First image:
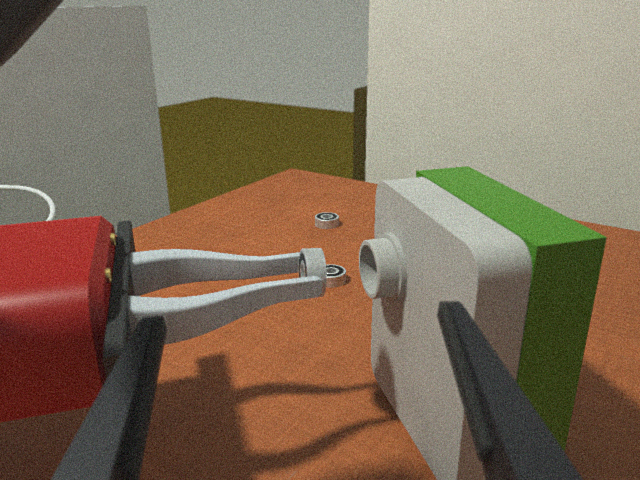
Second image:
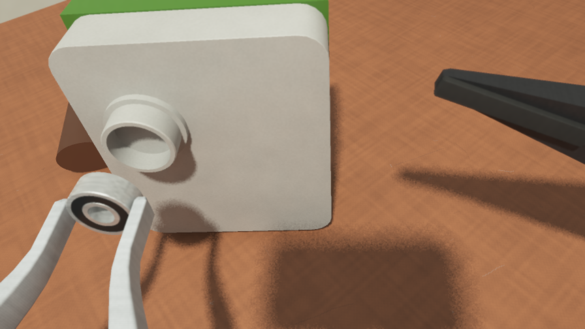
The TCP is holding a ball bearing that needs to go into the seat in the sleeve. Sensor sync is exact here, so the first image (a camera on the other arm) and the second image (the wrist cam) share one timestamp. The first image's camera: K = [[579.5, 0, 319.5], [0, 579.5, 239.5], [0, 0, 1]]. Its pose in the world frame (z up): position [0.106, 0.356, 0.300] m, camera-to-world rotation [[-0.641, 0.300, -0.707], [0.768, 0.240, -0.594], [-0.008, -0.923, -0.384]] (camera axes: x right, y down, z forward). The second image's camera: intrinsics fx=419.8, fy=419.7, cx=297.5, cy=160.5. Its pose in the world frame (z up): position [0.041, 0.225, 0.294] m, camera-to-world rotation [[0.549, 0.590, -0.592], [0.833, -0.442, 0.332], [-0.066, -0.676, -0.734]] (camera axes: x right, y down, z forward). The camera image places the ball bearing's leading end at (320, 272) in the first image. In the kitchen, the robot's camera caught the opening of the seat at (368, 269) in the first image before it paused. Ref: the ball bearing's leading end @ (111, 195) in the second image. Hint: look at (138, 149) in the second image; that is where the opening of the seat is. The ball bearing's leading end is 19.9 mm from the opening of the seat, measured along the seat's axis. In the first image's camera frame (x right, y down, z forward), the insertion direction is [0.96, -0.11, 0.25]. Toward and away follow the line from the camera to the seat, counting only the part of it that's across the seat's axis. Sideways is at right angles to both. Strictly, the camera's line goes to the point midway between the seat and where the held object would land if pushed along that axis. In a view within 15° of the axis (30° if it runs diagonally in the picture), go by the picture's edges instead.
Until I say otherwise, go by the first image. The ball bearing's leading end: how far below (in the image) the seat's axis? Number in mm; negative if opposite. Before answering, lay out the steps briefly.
Leading end at (320, 272), seat at (368, 269)
Gap along the axis ≈ 19.9 mm
Pushed straight in, it lands at (365, 266)
Its miss has a component of 3.4 px up in the image
Scale that way ≈ 2.36 px/mm
Offset = 3.4 / 2.36 = 1.4 mm
So: -1.4
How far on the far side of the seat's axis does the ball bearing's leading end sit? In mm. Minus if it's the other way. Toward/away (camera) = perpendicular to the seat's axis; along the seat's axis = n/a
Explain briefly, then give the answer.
The first image: leading end at (320, 272), seat at (368, 269)
The second image: leading end at (111, 195), seat at (138, 149)
Let g be the gap along the axis, d the offset away from the first image's camera, and s the offset downward in the first image
s ≈ -1.5 mm
In the first image it looks 19.7 mm out along the axis: 0.95 g + 0.32 d = 19.7
In the second image it looks -2.6 mm across the axis (right is positive): -0.51 d + 0.86 s = -2.6
Solving: g = 19.9 mm, d = 2.6 mm
So: 2.6
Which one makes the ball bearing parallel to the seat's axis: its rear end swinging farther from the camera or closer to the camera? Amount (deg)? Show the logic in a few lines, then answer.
If it were straight, the ball bearing would be seen about 76° from end-on
It's seen about 77° from end-on
Its rear end leans 77 - 76 = 1° farther from the camera, so its leading end points closer to the camera
So: Closer, 1 degree
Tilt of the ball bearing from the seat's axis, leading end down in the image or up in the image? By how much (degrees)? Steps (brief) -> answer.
Leading end at (320, 272)
10 mm back along its center line: (297, 273)
If it were straight, that would be at (297, 275)
The difference has a component of 1.9 px up in the image
At about 2.42 px/mm, that's 1.9 / 2.42 = 0.8 mm
Its rear end leans asin(0.8 / 10) = 5° that way, so its leading end points down in the image
So: Down, 5 degrees
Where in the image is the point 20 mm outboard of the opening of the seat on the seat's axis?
(322, 275)
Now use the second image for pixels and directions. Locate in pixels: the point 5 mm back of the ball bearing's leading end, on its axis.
(104, 207)
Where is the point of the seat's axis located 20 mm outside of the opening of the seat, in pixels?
(121, 195)
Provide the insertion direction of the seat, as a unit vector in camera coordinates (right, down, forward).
[0.02, -0.74, 0.68]
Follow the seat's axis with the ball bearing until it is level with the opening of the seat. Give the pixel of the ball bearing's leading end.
(130, 149)
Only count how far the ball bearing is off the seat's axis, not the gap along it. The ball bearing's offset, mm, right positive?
-2.6 mm
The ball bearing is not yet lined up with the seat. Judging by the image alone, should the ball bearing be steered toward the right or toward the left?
Toward the right
